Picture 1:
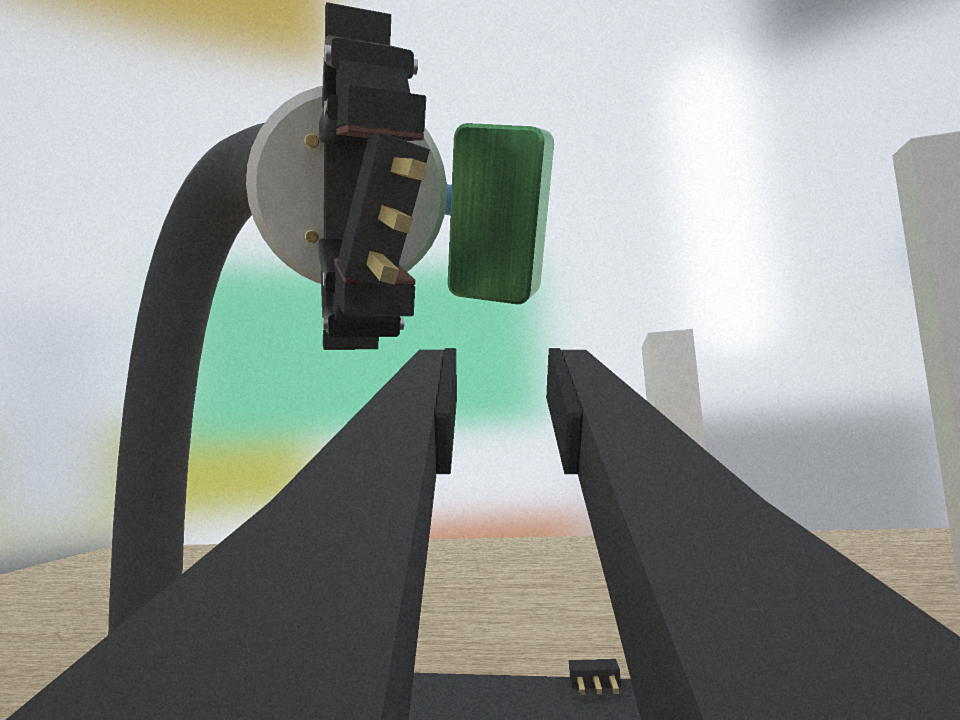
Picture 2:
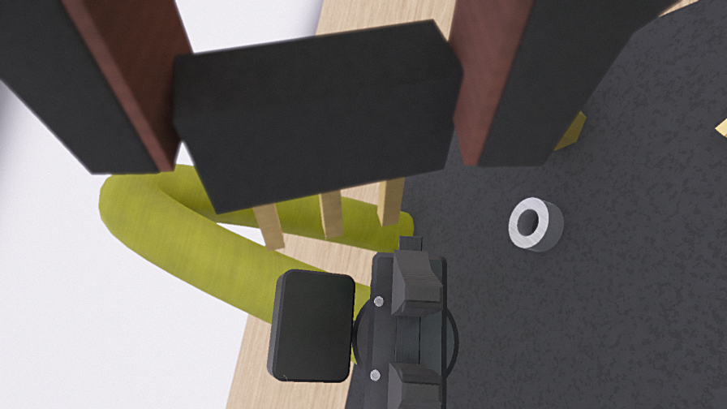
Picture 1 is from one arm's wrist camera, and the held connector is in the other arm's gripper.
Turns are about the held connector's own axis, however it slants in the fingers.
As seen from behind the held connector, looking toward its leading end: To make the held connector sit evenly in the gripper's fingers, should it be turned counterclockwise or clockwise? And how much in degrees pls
Clockwise, 12.6°
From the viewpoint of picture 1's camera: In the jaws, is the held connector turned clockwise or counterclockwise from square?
Clockwise
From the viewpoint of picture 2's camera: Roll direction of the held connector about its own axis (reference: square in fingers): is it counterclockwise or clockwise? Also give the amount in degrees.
Counterclockwise, 12.6°
